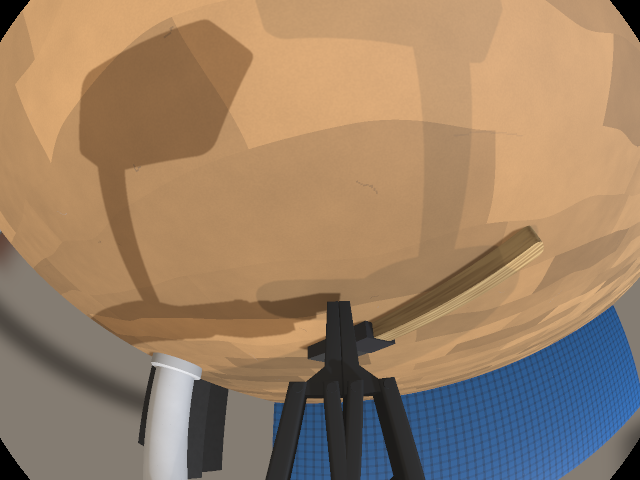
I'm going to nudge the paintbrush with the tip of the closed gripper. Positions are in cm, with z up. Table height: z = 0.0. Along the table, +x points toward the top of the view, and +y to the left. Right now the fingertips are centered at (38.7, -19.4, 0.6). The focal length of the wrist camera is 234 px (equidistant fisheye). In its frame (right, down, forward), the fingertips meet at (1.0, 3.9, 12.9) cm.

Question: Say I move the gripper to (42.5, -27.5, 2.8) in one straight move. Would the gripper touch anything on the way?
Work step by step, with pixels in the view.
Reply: Path of the gripper's tip: (337, 309) to (505, 297)
Height above the table: 0.6 cm to 2.8 cm
Nothing is in the way.
Answer: No.

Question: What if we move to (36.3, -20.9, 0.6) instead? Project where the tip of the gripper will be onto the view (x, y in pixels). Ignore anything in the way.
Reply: (358, 325)
